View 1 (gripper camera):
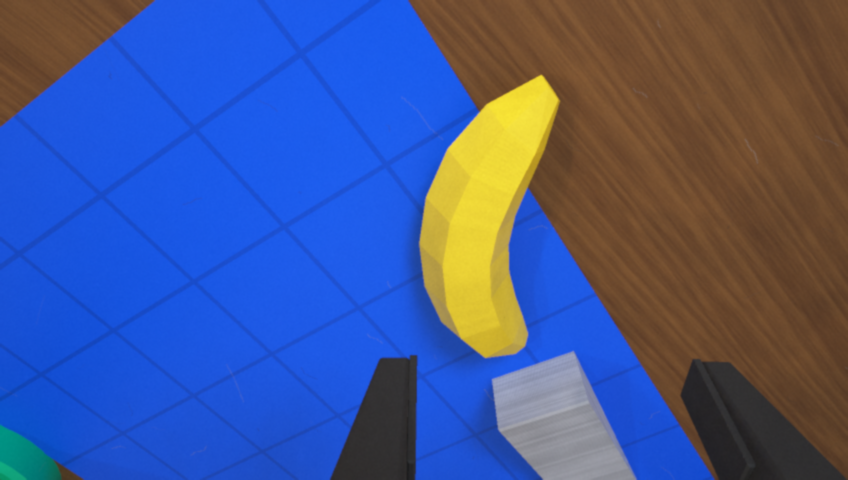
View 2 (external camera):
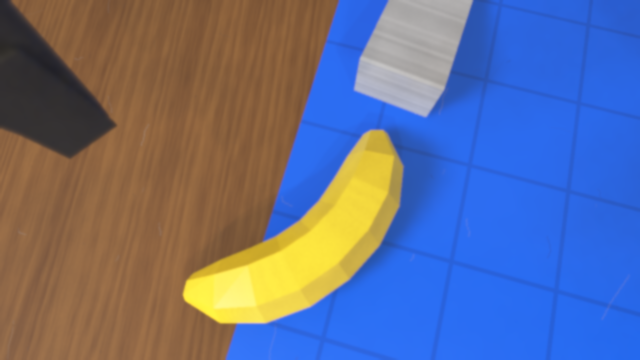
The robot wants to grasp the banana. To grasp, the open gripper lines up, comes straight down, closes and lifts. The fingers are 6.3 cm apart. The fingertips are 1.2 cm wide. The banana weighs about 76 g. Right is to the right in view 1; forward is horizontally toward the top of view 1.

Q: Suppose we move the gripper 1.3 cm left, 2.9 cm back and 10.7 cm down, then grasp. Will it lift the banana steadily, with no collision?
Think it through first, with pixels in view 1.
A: Open fingertips: (386, 232) and (542, 234)
Their height above the table: 0.7 cm
Way in: clear.
The fingers overlap it by 2.4 cm from their tips.
Width at the pads: 3.5 cm
Once gripped, the pads press on it head-on.
Weight: about 76 g
Center of mass: (480, 243), 0.6 cm horizontally from the middle of where it's gripped
The pads can hold that.
Answer: Yes.

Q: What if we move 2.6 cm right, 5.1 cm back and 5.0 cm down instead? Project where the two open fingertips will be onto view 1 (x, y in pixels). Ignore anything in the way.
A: (493, 374) and (673, 376)

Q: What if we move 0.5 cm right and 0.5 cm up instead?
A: (436, 389) and (713, 393)

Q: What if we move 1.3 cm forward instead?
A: (416, 331) and (698, 335)

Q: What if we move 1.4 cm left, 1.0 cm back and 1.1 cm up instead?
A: (355, 439) and (631, 443)
